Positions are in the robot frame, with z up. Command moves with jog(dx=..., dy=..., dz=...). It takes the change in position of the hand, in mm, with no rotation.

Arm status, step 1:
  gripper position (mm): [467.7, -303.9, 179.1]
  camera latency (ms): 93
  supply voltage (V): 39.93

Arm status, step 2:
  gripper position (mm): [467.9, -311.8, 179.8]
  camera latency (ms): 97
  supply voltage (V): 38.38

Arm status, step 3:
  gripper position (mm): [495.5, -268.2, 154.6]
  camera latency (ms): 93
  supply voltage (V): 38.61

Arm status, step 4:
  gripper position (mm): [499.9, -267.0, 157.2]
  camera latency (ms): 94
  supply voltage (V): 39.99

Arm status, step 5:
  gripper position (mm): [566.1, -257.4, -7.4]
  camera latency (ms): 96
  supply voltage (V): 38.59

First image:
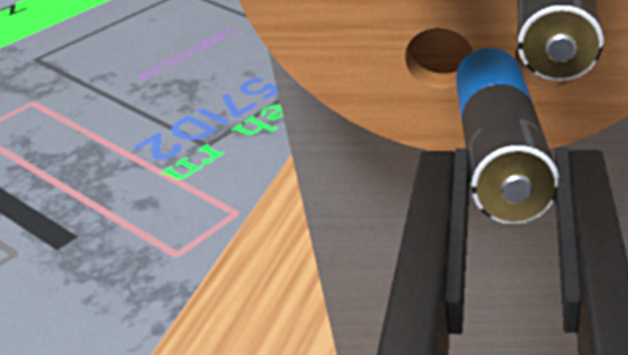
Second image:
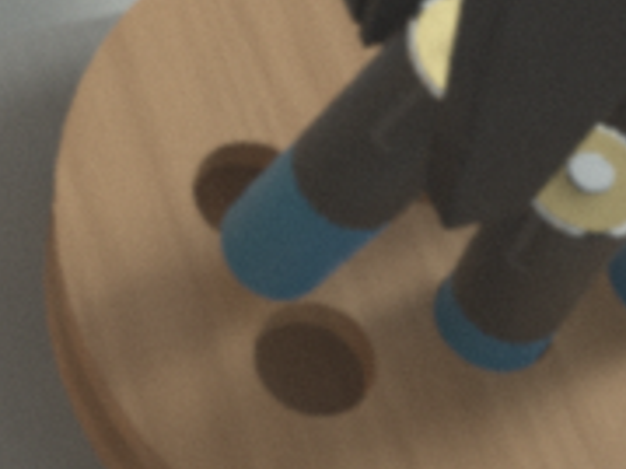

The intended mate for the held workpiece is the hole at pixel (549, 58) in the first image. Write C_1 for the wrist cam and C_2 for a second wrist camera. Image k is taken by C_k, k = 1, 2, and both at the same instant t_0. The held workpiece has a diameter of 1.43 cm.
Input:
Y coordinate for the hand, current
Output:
-257.4 mm
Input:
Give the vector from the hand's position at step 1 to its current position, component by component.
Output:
[98.4, 46.5, -186.5]
